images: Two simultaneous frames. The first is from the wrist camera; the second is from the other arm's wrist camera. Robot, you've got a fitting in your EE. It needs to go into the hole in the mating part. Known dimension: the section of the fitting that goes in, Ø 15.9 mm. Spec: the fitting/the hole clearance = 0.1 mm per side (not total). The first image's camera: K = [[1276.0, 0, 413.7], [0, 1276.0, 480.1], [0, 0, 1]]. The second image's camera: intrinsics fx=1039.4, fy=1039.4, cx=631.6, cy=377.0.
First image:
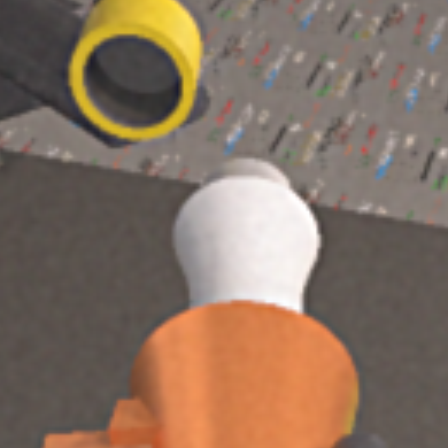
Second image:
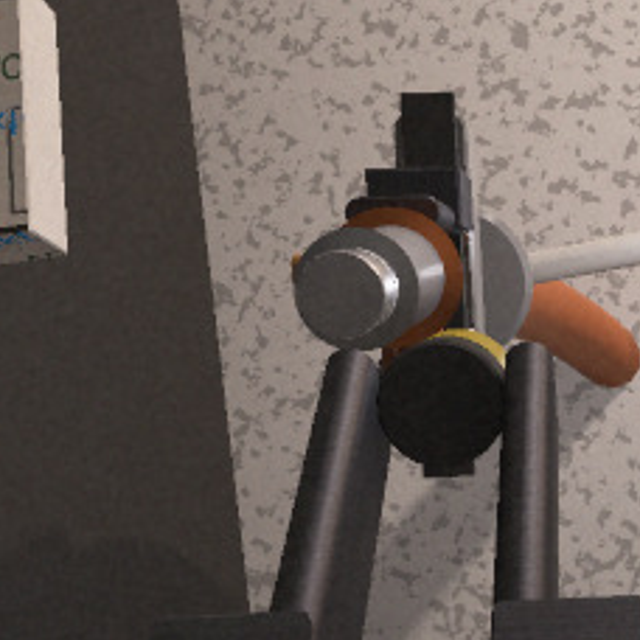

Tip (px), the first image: [247, 198]
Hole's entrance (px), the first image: [133, 82]
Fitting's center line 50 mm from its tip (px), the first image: [245, 373]
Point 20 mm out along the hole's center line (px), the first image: [118, 138]
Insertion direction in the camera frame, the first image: [-0.06, -0.65, 0.75]
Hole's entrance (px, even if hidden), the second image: [460, 385]
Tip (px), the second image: [340, 295]
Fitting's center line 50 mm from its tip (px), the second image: [388, 279]
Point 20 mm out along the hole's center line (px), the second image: [473, 372]
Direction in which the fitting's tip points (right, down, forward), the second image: [0.06, 0.15, -0.99]
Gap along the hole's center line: 2.3 mm
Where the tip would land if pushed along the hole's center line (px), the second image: [337, 295]
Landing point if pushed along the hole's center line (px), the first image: [247, 191]
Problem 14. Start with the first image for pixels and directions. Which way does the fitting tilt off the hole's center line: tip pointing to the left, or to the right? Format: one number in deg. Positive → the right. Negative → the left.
-2.3
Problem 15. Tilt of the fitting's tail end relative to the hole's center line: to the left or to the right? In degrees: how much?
Right, 2.3°
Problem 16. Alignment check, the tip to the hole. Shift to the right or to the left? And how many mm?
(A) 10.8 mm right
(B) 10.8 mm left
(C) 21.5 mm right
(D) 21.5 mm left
D
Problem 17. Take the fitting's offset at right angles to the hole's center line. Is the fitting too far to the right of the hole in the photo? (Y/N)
Y
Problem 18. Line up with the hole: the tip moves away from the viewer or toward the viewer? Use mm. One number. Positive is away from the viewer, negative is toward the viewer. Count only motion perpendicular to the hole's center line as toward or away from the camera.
-15.0
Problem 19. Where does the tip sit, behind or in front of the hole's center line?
Behind
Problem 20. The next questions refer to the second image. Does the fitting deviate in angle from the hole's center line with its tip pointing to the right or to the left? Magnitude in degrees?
Right, 1.3°
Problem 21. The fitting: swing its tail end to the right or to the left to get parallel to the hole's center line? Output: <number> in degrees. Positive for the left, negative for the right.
-1.3
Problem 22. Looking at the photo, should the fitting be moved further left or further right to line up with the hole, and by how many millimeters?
Further right, 21.0 mm
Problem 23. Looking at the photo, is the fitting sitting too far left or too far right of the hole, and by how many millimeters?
Too far left, 21.0 mm
